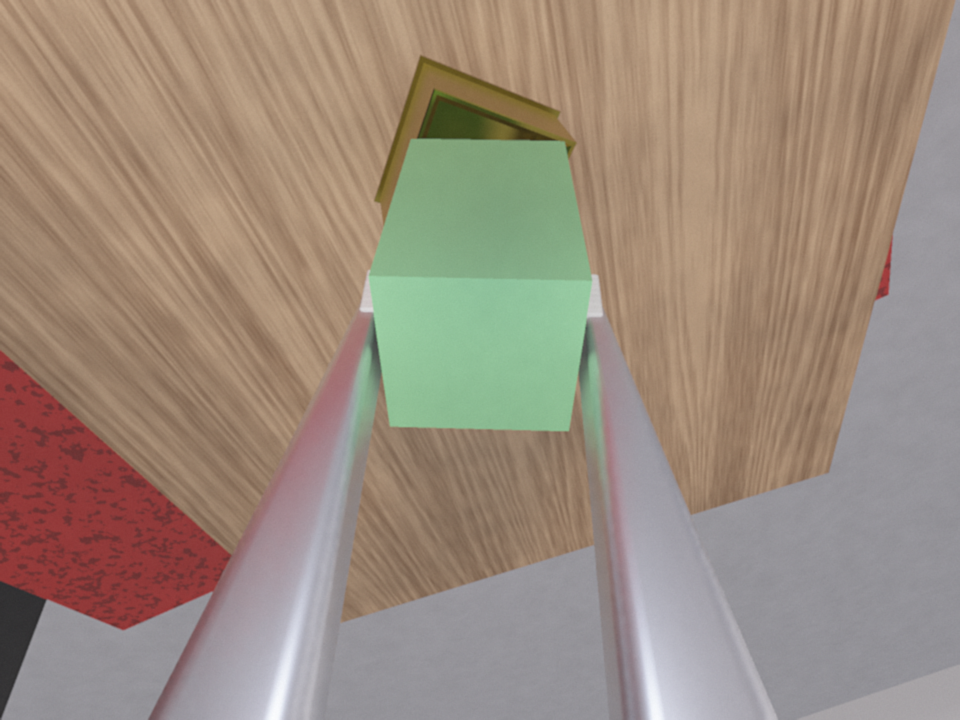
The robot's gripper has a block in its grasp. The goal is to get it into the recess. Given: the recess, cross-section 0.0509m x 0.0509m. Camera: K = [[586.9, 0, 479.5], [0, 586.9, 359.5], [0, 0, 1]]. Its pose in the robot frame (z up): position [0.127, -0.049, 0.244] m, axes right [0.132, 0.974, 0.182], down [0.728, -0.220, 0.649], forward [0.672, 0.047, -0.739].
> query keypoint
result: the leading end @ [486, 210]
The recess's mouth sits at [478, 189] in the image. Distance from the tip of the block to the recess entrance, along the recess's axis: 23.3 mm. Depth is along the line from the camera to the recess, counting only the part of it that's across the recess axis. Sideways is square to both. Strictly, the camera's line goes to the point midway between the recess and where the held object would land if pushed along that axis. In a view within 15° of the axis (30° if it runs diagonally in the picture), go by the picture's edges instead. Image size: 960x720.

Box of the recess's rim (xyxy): [395, 102, 565, 260]
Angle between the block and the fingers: 12°
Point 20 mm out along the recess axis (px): [488, 213]
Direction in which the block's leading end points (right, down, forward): [0.03, -0.66, 0.75]
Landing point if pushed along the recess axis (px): [475, 182]
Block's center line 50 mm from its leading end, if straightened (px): [519, 289]

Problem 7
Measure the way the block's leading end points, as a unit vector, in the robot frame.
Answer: [0.02, 0.21, -0.98]

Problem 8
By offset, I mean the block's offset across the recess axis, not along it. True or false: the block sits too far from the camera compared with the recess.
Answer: False

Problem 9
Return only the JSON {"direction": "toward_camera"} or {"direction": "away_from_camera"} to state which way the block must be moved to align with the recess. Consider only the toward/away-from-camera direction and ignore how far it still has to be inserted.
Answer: {"direction": "away_from_camera"}

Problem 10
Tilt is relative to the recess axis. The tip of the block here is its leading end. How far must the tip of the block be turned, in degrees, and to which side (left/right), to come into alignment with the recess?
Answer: 12 degrees, left

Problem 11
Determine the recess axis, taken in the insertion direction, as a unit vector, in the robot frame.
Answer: [0.00, 0.00, -1.00]

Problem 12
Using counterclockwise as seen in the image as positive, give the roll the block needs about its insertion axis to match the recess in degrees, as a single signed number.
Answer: -23

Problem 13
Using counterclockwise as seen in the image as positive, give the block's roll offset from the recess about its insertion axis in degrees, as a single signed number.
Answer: 23

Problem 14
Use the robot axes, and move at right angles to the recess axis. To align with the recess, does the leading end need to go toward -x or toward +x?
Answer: +x
